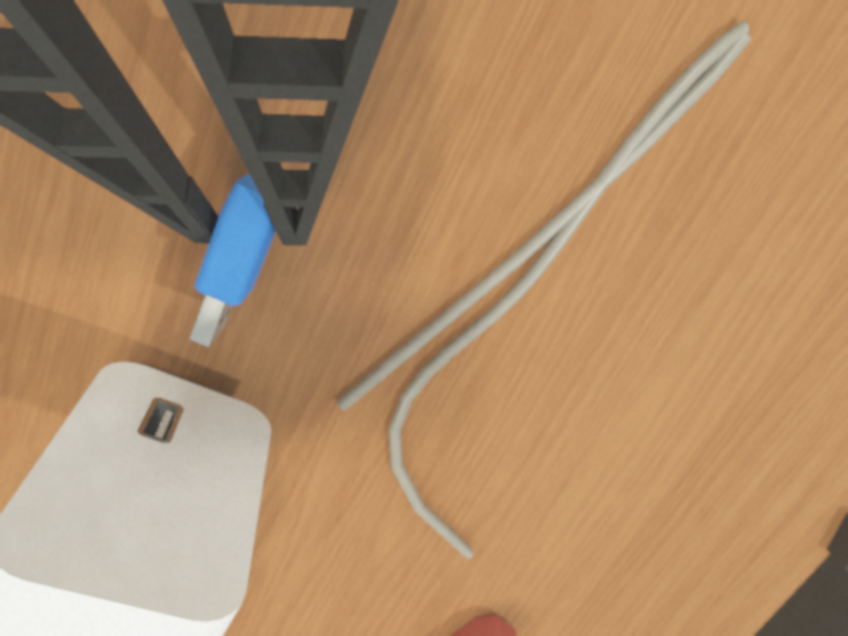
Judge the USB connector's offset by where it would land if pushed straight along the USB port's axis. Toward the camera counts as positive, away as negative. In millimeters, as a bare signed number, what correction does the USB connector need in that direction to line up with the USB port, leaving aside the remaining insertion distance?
13
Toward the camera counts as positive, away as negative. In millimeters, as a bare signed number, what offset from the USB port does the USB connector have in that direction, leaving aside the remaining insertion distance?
-13
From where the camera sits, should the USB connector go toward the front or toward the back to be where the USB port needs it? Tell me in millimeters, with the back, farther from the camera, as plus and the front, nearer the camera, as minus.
-13 mm
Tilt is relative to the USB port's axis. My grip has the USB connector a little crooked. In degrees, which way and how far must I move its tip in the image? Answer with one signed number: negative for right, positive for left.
4°
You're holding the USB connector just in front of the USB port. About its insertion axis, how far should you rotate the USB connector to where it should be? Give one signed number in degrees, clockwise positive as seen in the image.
-8°
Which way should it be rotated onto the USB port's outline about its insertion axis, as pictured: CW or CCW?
CCW
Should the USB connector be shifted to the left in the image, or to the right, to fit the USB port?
It should be shifted to the left.
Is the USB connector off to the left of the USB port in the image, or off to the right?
It's off to the right.
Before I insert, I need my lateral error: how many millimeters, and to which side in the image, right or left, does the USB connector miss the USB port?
1 mm, right
